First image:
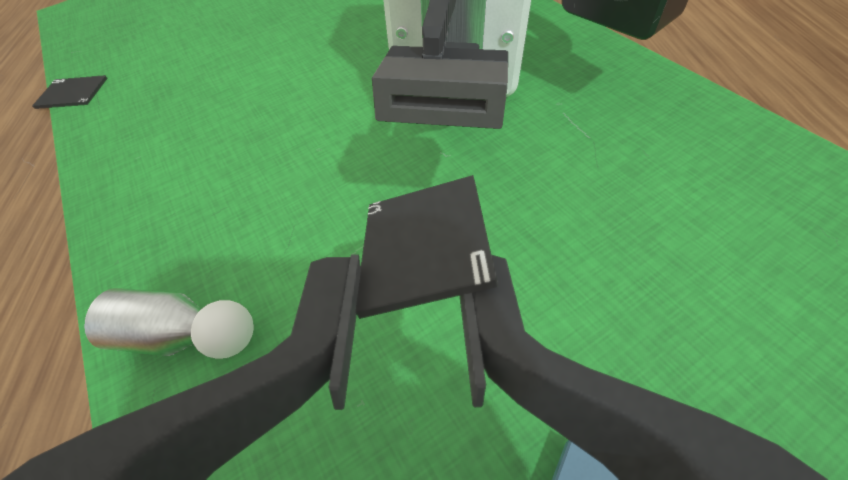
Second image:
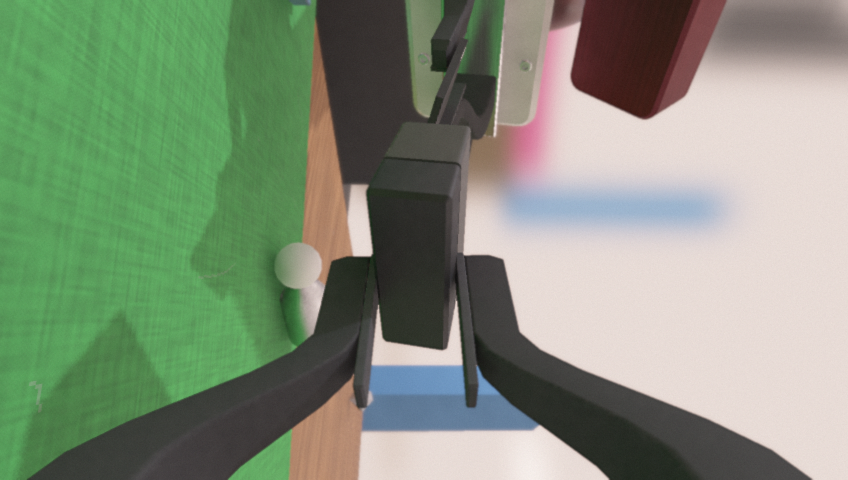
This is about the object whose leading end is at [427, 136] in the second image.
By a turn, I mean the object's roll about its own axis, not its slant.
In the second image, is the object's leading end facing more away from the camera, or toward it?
Toward

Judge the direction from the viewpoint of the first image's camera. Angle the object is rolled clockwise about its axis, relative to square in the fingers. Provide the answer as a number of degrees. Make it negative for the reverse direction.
-17

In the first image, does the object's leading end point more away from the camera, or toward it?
Away

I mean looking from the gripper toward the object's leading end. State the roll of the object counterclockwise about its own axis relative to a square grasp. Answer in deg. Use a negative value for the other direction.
17

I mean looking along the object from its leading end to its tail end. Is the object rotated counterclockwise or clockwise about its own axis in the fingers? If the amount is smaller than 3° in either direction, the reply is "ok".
Clockwise

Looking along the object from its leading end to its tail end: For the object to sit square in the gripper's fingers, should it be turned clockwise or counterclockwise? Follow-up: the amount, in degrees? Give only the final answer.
17° counterclockwise
